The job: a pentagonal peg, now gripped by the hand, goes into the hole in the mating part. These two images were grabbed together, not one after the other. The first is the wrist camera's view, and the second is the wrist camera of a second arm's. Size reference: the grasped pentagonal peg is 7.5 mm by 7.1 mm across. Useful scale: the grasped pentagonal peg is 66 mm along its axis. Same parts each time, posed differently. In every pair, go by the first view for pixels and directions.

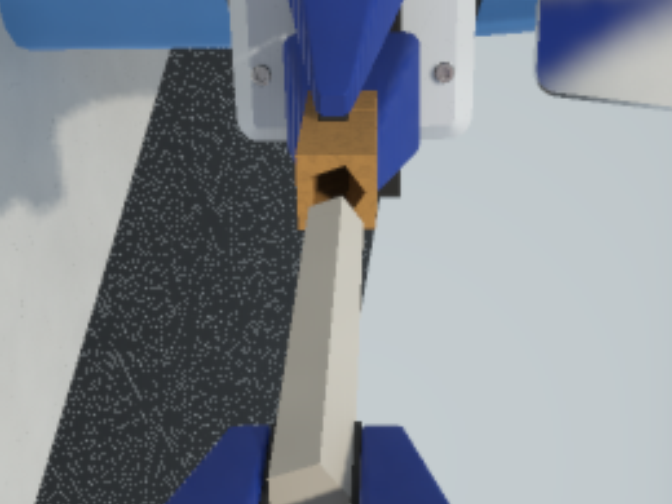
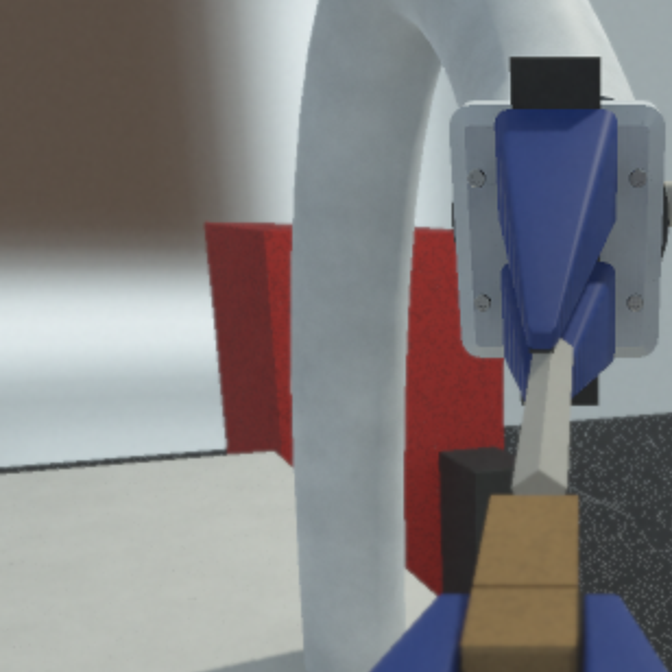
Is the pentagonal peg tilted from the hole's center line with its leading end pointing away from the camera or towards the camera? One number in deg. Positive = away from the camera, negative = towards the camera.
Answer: 0

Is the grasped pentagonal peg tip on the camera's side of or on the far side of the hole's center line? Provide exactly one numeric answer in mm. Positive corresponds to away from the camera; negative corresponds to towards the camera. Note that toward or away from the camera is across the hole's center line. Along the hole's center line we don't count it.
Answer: 0.0
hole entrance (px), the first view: [336, 192]
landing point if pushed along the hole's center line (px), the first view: [336, 192]

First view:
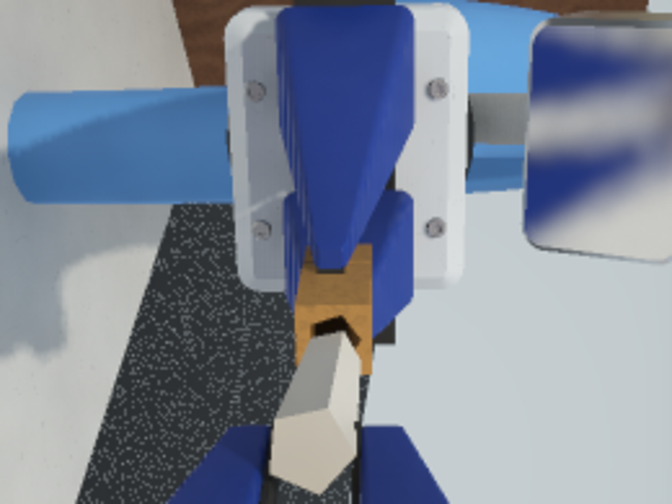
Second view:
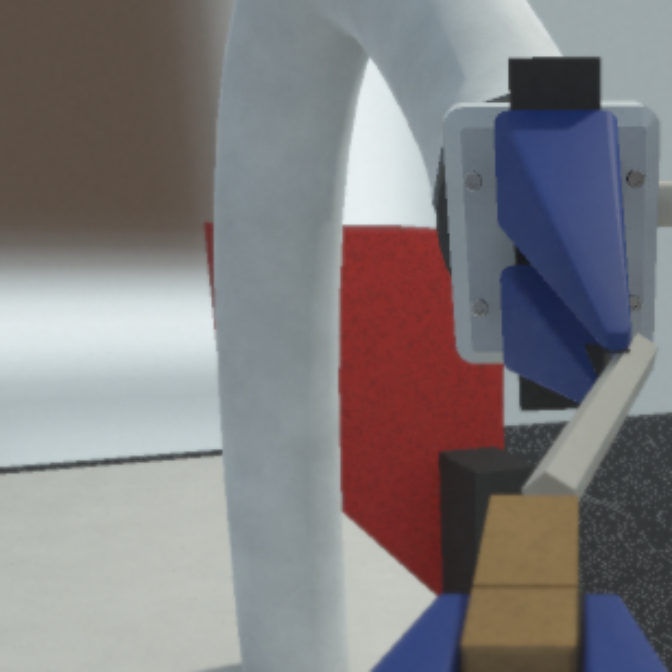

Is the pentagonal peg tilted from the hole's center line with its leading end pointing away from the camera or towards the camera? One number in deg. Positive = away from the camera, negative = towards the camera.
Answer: 13

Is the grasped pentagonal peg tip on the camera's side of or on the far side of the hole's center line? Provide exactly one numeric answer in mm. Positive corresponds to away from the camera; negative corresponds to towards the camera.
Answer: -1.4
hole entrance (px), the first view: [333, 340]
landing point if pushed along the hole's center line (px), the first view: [334, 331]

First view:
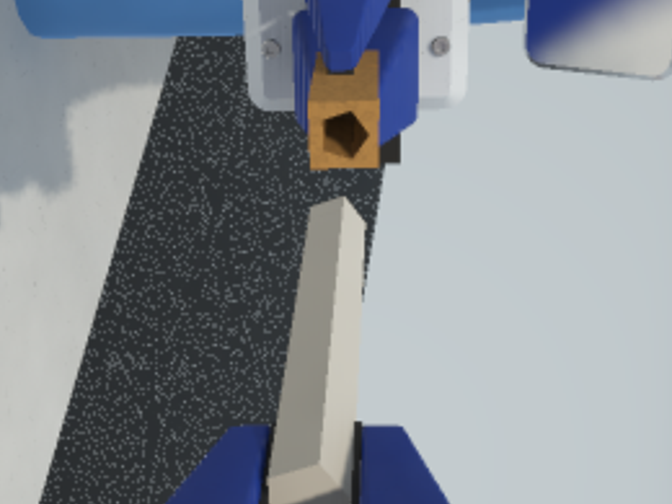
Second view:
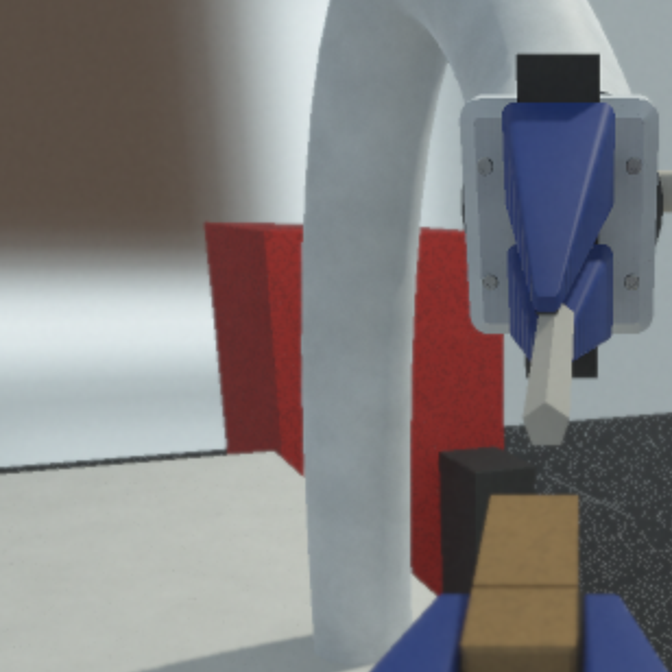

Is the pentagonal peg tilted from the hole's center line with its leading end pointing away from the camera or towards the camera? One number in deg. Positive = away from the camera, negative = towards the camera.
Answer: 0

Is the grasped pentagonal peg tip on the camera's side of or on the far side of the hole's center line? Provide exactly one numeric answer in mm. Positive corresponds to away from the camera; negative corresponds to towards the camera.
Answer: 0.1
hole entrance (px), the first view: [343, 135]
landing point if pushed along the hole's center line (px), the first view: [343, 135]

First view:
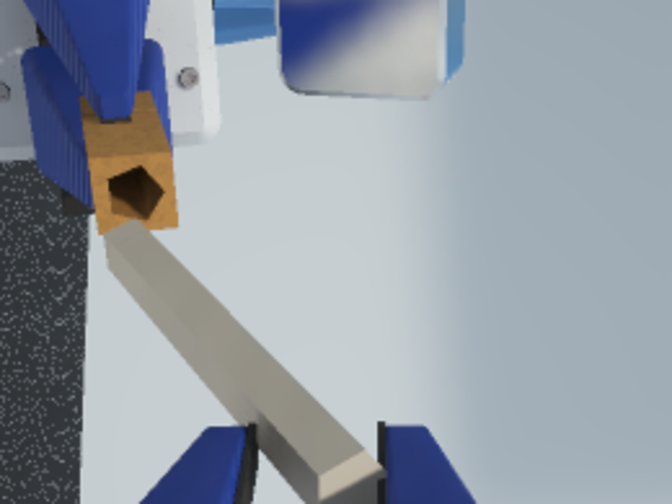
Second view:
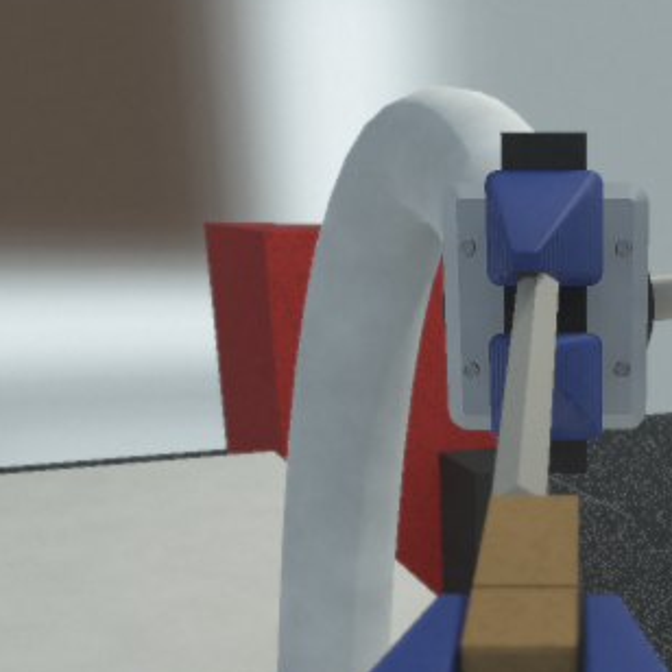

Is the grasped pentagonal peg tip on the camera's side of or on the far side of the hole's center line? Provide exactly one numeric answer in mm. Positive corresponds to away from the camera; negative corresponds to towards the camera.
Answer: 2.7
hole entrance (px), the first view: [134, 194]
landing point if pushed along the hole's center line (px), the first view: [123, 215]

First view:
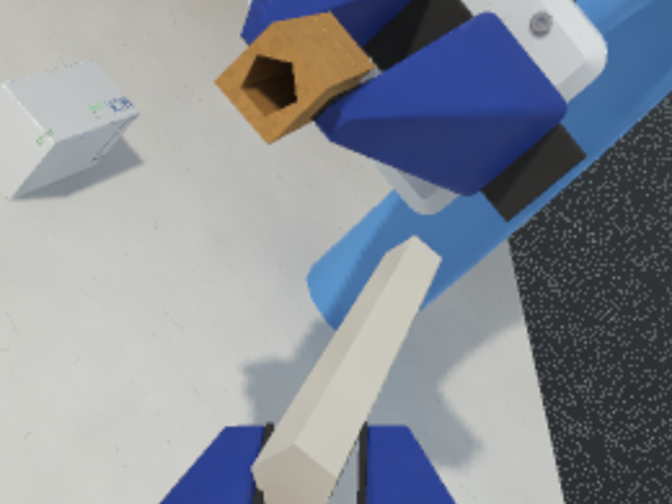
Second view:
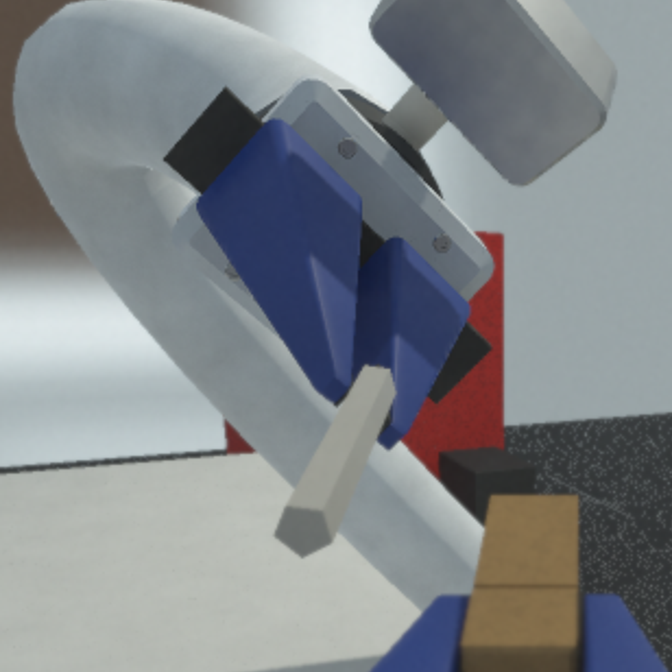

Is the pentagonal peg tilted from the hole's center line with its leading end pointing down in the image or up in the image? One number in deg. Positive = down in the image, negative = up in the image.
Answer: -3

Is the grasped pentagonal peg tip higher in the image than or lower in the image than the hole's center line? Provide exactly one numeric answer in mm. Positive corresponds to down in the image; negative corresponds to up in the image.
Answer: 22.3
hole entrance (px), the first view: [270, 84]
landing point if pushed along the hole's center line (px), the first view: [415, 260]

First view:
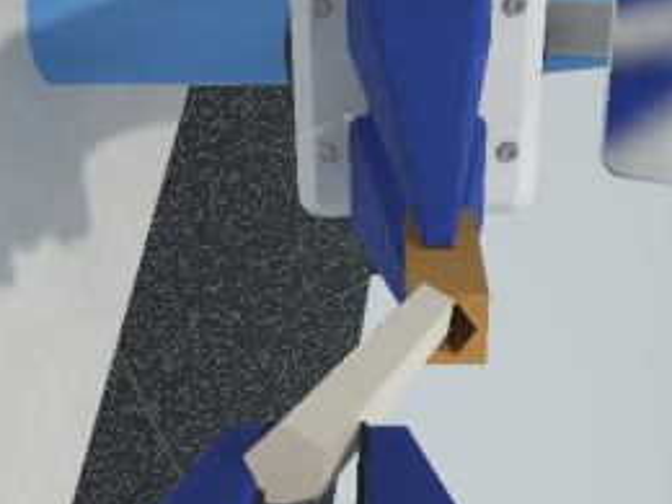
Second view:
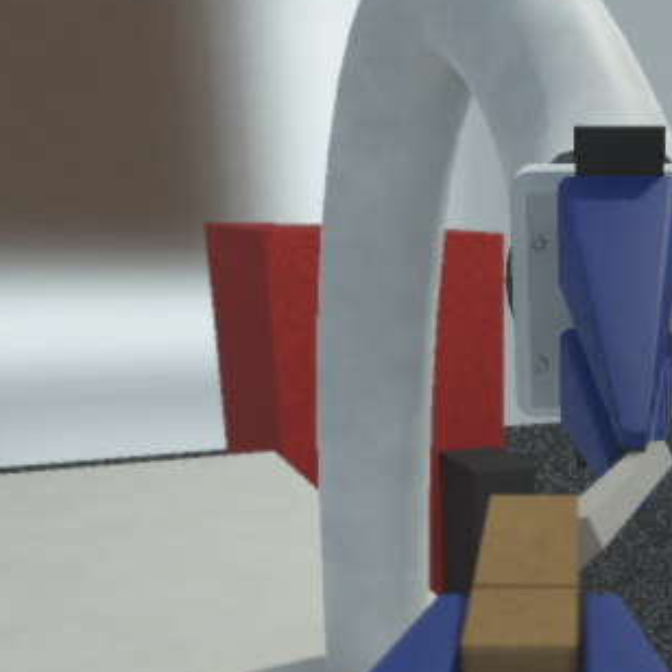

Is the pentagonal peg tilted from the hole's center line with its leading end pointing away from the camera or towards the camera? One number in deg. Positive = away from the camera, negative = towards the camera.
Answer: 14

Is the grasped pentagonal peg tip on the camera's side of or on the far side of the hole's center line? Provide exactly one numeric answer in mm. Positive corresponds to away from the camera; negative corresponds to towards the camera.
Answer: -5.1
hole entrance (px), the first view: [448, 329]
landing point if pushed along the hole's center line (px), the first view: [426, 298]
